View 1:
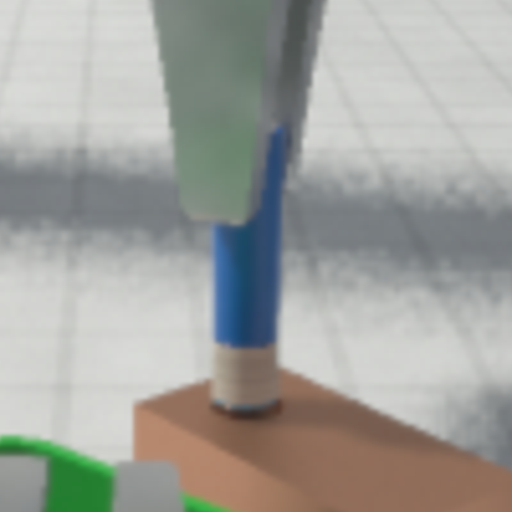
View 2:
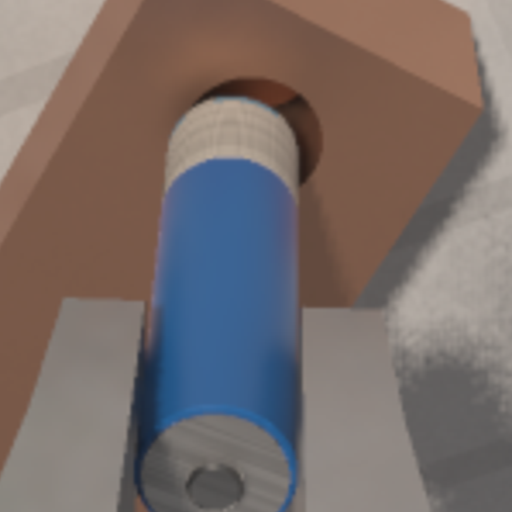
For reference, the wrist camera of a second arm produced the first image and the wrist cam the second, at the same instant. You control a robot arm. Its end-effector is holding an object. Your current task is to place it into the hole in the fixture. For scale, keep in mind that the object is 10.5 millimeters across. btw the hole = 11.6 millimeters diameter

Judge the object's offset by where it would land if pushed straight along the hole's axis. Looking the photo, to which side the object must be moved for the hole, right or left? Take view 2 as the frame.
Right
